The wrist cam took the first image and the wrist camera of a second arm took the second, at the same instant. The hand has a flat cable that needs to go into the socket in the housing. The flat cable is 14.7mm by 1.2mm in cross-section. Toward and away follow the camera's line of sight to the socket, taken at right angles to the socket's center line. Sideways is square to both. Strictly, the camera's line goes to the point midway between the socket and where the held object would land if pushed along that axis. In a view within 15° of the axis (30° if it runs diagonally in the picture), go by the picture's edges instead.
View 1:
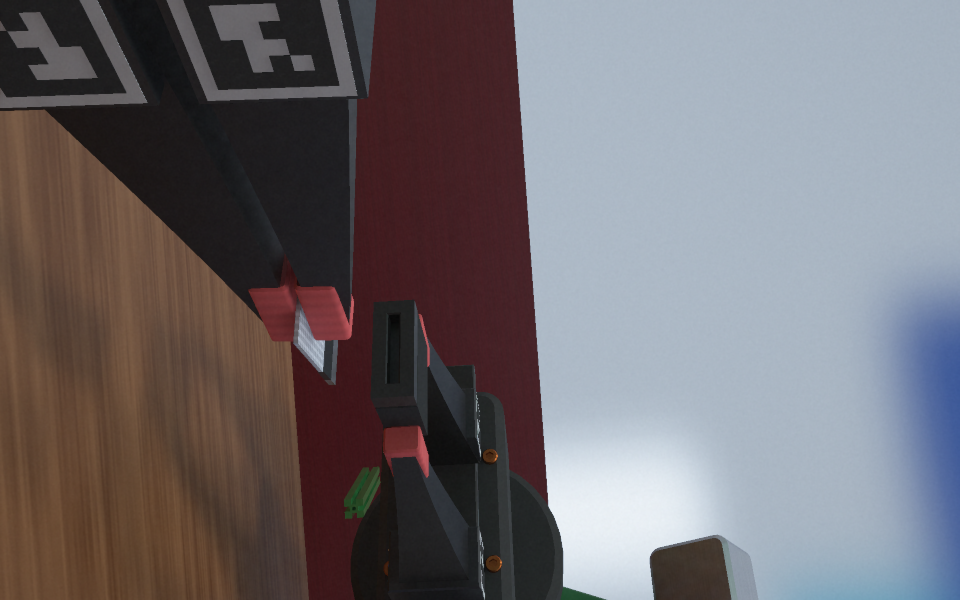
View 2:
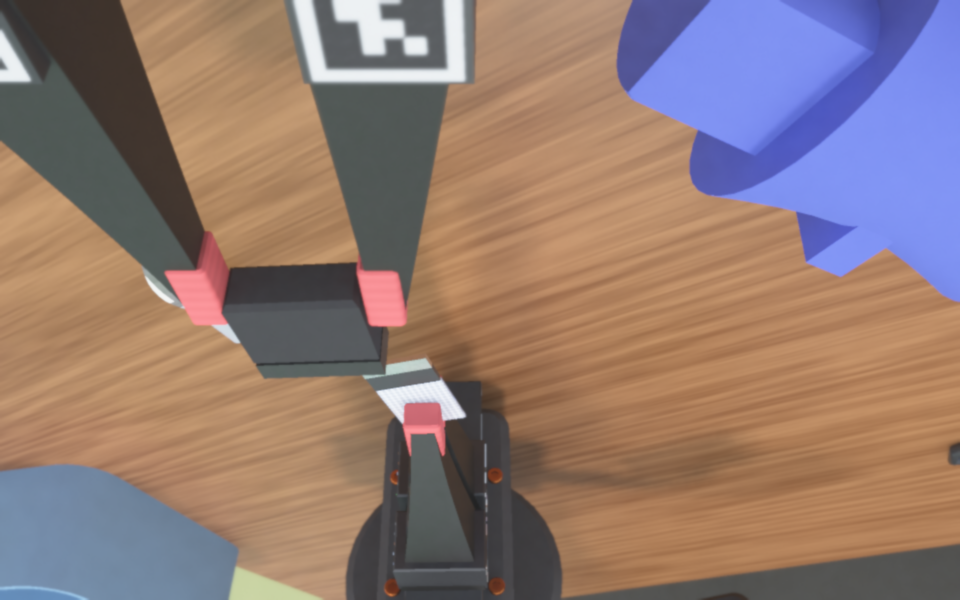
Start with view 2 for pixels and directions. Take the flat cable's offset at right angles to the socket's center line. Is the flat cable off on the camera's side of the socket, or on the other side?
the other side
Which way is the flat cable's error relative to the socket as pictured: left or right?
Right
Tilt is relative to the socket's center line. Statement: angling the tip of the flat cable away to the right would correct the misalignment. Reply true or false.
true
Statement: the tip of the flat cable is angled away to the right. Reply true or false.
false
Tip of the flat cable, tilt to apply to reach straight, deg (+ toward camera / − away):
6°
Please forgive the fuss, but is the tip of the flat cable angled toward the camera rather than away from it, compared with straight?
No
